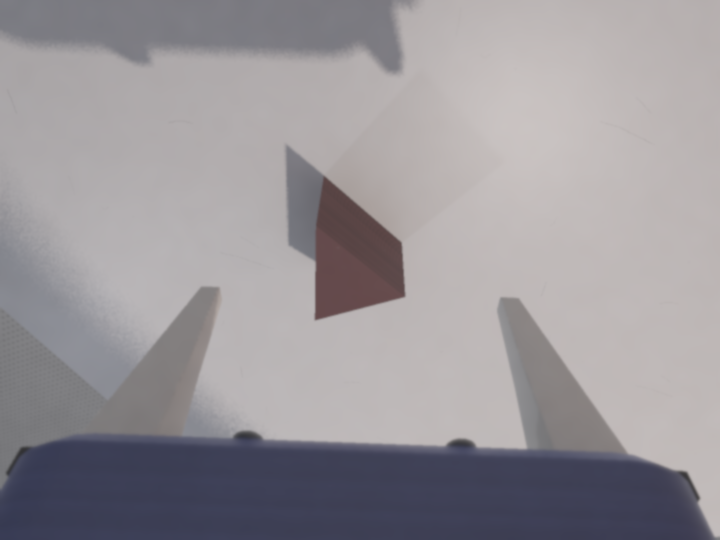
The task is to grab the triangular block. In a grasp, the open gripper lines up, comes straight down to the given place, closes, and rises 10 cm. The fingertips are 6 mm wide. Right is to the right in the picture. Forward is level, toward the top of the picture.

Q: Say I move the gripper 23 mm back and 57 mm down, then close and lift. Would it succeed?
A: Yes

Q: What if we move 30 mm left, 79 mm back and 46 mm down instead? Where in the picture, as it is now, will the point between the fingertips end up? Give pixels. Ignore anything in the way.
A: (291, 361)

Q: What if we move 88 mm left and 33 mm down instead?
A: (80, 223)
